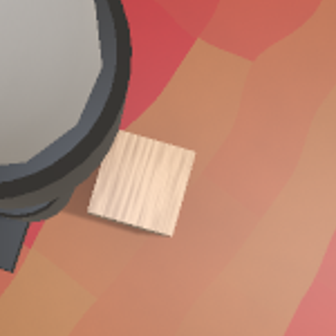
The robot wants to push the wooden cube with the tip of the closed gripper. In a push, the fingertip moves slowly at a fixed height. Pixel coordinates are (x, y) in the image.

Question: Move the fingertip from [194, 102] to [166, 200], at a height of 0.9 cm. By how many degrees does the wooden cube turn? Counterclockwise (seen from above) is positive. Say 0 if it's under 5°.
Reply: -41
